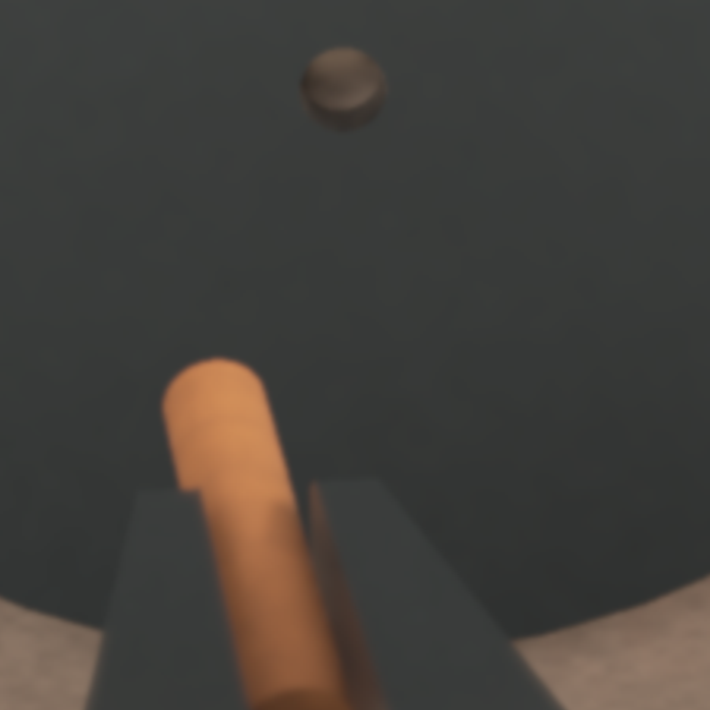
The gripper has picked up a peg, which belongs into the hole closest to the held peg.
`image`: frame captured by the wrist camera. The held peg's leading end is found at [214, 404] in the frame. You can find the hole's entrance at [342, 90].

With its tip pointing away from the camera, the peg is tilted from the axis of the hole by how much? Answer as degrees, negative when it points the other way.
-11

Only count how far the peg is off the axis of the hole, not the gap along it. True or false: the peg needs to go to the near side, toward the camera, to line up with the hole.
True

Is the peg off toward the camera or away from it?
away

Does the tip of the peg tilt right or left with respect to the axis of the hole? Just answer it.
Left

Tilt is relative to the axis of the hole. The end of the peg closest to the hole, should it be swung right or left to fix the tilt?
It should be swung right.
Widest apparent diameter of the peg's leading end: 100 px
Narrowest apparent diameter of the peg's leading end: 83 px
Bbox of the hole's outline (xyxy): [300, 49, 385, 131]
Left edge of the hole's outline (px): [299, 93]
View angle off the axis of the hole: 17 degrees
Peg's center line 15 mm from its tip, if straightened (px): [212, 517]
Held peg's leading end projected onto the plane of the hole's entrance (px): [218, 155]
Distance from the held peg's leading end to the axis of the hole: 10.0 mm
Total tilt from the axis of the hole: 13 degrees
